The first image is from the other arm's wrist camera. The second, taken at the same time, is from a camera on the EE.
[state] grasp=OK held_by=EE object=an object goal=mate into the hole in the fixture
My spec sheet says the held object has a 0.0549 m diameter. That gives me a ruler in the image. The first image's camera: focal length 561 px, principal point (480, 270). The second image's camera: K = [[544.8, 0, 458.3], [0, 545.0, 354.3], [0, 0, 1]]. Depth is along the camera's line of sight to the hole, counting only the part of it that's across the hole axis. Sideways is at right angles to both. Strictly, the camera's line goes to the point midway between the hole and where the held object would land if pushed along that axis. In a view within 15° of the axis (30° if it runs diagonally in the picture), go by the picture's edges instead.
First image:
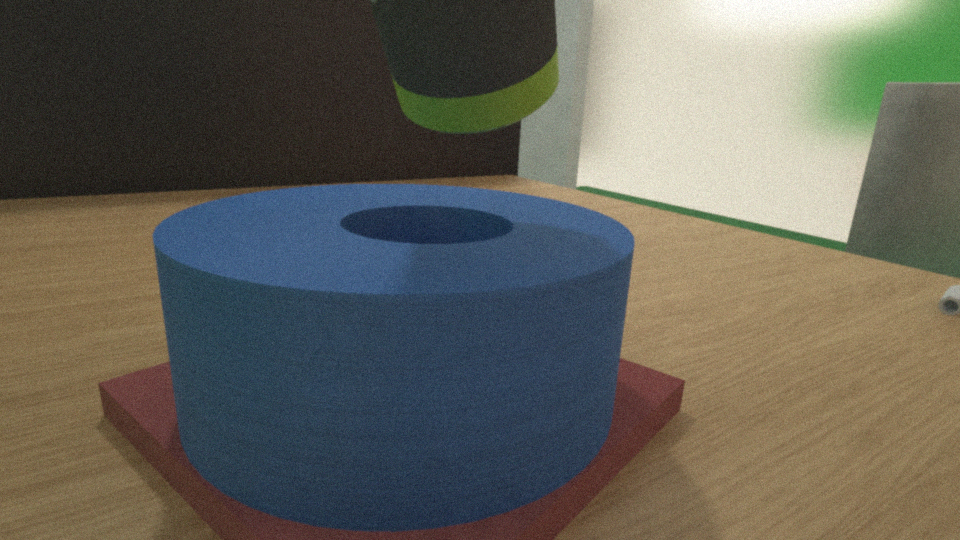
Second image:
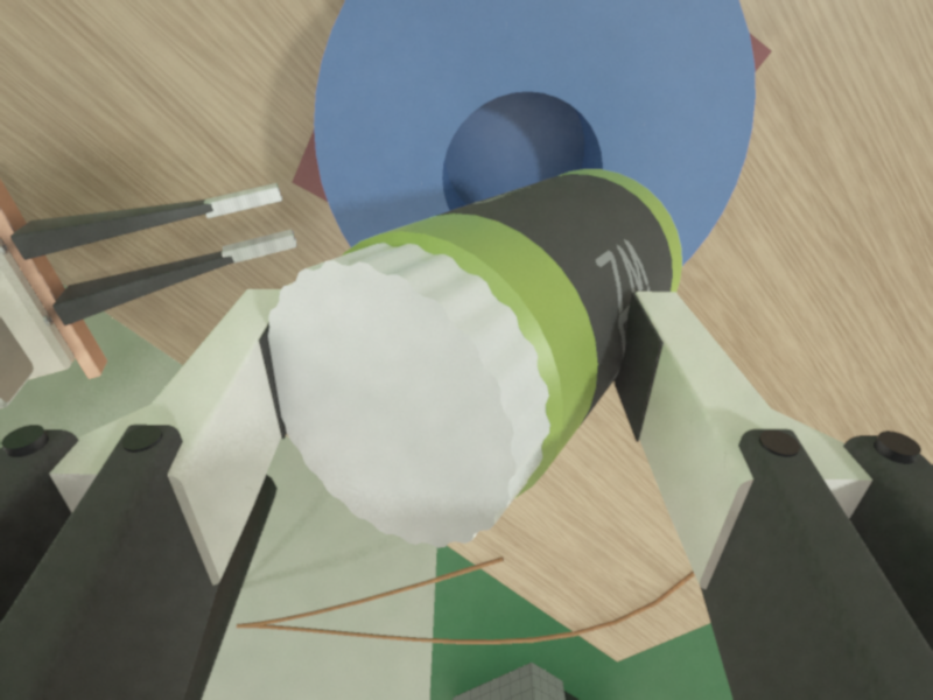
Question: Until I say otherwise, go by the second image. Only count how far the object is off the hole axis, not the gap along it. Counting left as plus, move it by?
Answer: 10.8 mm
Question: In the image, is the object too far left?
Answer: No
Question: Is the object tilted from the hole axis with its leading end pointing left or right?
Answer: right
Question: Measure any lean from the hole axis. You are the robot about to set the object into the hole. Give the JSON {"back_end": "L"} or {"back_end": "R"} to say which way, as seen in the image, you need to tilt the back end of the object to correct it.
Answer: {"back_end": "R"}
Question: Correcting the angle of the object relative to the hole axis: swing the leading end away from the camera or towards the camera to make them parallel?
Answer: towards
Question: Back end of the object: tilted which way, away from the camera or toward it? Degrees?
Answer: Toward the camera, 21.0°
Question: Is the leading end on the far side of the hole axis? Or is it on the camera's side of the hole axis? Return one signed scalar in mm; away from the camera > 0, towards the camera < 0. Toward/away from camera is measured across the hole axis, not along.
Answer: 19.4
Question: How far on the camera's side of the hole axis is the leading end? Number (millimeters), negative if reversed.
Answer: -19.4
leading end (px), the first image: (479, 90)
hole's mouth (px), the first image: (428, 222)
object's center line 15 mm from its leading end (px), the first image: (471, 48)
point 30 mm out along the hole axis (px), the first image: (429, 131)
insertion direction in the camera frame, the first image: [-0.04, 0.95, 0.30]
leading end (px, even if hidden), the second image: (590, 260)
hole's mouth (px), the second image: (522, 179)
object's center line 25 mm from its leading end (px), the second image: (559, 282)
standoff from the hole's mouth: 43.4 mm
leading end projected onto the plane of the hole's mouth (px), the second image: (568, 213)
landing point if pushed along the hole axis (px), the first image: (474, 214)
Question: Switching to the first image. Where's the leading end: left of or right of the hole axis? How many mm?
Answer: 16.2 mm right
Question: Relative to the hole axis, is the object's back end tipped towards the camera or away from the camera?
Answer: towards
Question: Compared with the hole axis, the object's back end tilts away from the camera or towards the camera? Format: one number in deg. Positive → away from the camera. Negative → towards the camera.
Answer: -30.0
